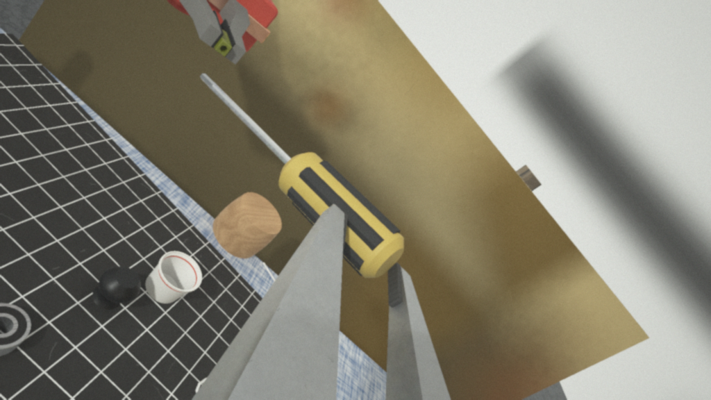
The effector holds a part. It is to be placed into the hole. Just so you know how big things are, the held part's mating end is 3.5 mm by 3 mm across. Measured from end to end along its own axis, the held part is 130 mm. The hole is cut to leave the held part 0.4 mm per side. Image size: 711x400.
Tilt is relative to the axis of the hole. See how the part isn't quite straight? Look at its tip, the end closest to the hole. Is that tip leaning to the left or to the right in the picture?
Left

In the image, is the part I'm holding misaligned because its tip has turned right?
No

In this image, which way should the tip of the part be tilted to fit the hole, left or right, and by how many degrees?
Right, 22 degrees

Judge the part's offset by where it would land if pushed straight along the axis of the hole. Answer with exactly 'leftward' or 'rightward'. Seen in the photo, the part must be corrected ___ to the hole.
rightward

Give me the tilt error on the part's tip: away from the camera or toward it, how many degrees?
Toward the camera, 14°

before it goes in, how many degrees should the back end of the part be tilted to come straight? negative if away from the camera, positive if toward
+14°

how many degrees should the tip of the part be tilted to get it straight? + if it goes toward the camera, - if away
-14°

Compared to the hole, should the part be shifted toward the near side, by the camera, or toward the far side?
Toward the far side, 2.3 mm.

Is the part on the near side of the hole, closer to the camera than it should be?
Yes

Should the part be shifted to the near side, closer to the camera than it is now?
No
